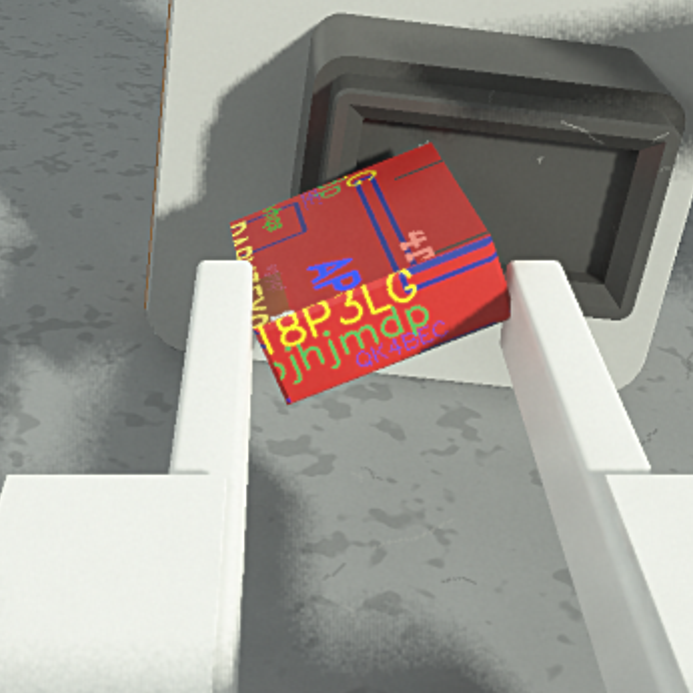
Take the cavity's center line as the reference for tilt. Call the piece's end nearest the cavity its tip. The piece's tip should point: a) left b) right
b
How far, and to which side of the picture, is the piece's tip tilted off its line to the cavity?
6.8° to the left
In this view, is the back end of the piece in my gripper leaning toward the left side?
No
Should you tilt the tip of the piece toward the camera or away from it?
away
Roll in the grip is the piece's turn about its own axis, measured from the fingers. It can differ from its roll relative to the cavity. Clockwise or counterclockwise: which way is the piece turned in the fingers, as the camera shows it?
counterclockwise
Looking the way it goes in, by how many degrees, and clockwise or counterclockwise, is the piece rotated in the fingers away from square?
It's rotated 20.6° counterclockwise away from square.
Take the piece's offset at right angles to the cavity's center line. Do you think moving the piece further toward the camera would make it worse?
Yes
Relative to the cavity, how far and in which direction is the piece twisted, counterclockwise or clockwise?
It's twisted 27.6° counterclockwise.
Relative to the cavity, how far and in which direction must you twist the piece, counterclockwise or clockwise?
Twist it 27.6° clockwise.
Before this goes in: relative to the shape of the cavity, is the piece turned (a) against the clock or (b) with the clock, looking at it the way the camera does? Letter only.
a
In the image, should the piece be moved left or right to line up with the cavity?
Right
